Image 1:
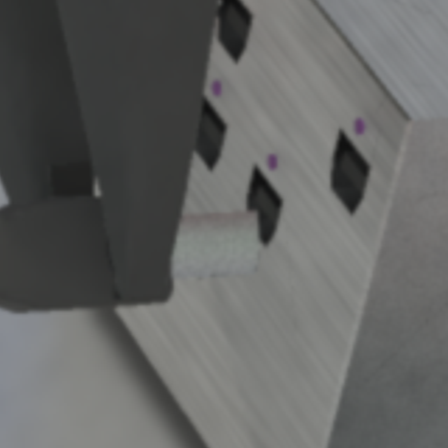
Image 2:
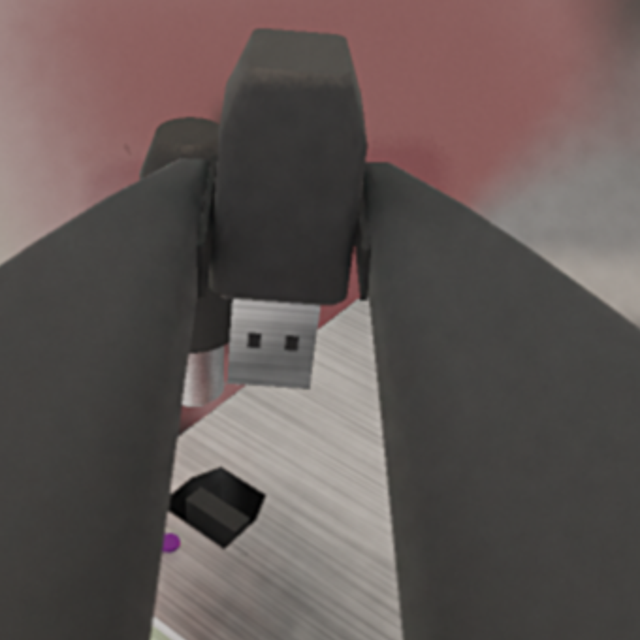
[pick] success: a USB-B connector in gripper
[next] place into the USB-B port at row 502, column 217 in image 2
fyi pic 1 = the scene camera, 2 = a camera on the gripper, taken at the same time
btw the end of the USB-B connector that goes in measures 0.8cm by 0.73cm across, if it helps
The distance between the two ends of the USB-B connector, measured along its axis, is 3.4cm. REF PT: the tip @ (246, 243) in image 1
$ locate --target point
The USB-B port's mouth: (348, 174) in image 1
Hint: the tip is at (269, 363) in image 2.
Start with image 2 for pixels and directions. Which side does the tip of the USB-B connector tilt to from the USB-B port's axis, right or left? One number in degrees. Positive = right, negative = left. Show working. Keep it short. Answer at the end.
Tip at (269, 363)
30 mm back along its center line: (295, 90)
If it were straight, that would be at (280, 85)
The difference has a component of 15.1 px right
At about 11.57 px/mm, that's 15.1 / 11.57 = 1.3 mm
Its rear end leans asin(1.3 / 30) = 2° that way, so its tip points left
Answer: -2
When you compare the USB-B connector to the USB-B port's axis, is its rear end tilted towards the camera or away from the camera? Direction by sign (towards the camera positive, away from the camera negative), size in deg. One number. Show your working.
If it were straight, the USB-B connector would be seen about 52° from end-on
It's seen about 50° from end-on
Its rear end leans 52 - 50 = 2° towards the camera, so its tip points away from the camera
Answer: 2
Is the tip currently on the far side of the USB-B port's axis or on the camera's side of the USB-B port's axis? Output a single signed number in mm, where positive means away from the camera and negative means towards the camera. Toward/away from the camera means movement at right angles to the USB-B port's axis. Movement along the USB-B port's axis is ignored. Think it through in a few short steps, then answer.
Image 2: tip at (269, 363), USB-B port at (217, 502)
Image 1: tip at (246, 243), USB-B port at (348, 174)
Let g be the gap along the axis, d the offset away from image 2's camera, and s the offset to the right in image 2
s ≈ 4.7 mm
In image 2 it looks 13.0 mm out along the axis: 0.7 g + 0.71 d - 0.02 s = 13.0
In image 1 it looks 6.9 mm across the axis (down is positive): 1.0 d + 0.05 s = 6.9
Solving: g = 11.9 mm, d = 6.7 mm
Answer: 6.7
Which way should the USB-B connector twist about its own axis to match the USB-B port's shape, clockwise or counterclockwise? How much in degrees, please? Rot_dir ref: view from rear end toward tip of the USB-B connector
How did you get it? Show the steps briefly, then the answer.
Across its tip, its midline runs from (229, 360) to (309, 366)
Matched to the USB-B port, that would run from (238, 345) to (301, 382)
So it's rolled about 38° counterclockwise
Answer: Clockwise, 38°
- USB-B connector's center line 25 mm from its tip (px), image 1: (47, 255)
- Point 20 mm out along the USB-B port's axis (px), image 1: (194, 189)
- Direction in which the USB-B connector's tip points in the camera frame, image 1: [0.96, -0.08, 0.26]
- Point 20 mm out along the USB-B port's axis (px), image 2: (220, 335)
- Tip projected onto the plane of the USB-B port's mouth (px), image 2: (265, 454)
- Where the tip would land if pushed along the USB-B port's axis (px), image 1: (335, 234)
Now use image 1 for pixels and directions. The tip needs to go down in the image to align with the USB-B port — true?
No
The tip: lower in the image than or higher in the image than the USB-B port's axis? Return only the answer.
Lower
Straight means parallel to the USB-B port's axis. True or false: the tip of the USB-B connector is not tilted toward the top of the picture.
True
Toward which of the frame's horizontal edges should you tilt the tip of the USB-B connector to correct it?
Toward the top edge
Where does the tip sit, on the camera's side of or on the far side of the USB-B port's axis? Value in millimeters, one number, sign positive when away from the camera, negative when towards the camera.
4.4
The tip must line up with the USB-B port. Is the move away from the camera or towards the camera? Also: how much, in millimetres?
Towards, 4.4 mm
